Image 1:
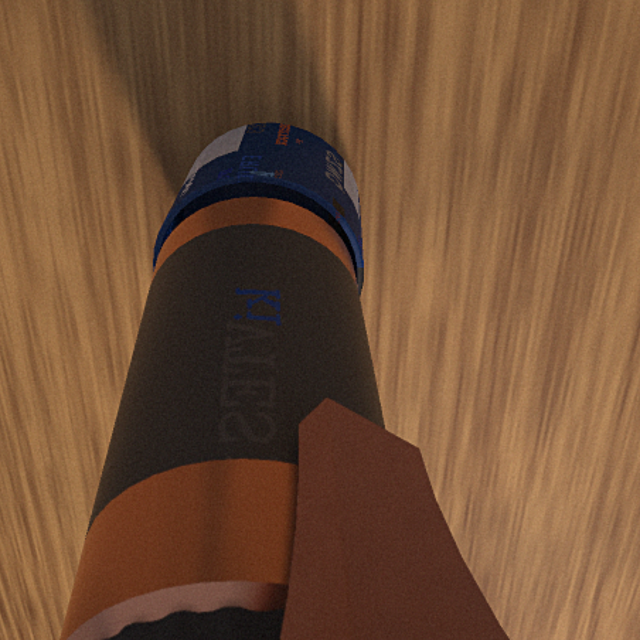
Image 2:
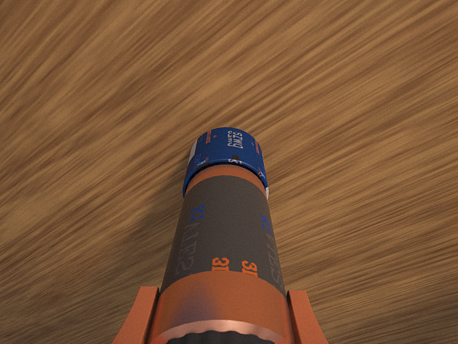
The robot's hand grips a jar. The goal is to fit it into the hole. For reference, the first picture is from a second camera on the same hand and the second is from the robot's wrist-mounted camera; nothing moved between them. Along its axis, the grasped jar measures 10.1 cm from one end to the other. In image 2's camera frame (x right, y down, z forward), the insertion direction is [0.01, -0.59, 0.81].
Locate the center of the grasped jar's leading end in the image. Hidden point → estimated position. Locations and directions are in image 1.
[254, 280]
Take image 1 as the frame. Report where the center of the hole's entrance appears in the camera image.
[256, 273]
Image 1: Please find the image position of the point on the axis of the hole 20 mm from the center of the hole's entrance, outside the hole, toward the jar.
[246, 322]
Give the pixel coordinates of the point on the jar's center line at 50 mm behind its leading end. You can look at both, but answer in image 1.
[249, 451]
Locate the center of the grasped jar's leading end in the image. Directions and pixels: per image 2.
[225, 198]
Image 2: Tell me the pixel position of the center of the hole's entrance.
[225, 195]
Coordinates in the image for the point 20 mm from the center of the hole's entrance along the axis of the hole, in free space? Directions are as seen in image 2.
[224, 220]
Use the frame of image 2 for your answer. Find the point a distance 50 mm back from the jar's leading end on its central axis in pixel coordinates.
[223, 267]
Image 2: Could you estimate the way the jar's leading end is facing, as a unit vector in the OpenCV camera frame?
[0.01, -0.49, 0.87]
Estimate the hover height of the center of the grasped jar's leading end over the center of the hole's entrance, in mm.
2.5 mm
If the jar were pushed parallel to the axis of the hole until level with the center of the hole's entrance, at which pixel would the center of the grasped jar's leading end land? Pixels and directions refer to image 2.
[226, 195]
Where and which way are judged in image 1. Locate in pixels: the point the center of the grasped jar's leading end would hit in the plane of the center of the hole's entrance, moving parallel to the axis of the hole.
[255, 274]
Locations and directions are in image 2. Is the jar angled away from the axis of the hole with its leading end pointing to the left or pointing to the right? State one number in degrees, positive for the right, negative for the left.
0
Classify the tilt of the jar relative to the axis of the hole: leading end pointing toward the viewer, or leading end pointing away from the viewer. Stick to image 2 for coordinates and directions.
Away
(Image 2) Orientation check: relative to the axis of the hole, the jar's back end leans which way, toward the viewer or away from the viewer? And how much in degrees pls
Toward, 6°
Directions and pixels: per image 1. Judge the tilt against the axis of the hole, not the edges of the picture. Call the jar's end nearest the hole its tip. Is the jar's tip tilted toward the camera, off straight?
Yes.
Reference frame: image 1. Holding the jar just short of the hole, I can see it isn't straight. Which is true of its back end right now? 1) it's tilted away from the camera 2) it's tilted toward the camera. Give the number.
1
